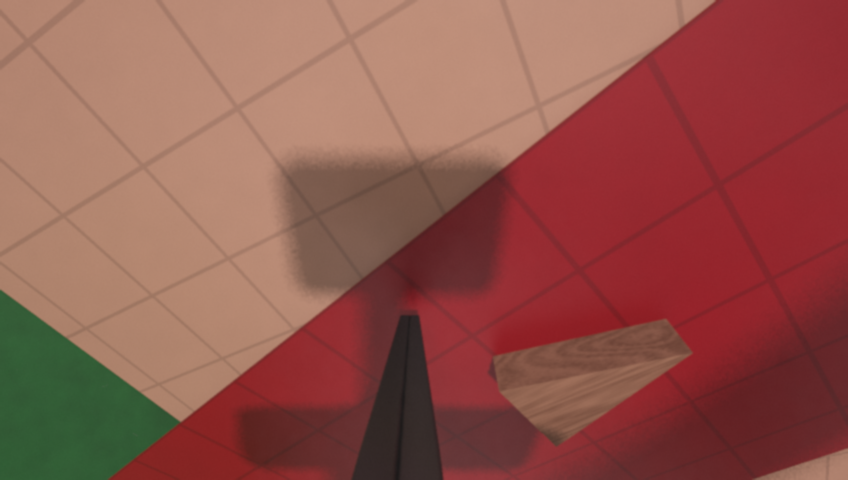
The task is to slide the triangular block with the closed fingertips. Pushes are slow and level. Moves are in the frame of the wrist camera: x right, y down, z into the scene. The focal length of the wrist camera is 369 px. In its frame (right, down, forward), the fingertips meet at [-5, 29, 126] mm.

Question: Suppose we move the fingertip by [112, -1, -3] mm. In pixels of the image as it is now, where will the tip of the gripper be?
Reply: [746, 323]

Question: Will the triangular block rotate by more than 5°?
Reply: No

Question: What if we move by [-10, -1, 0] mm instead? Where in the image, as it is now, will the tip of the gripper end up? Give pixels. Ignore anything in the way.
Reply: [381, 323]

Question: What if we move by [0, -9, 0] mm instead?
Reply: [409, 299]
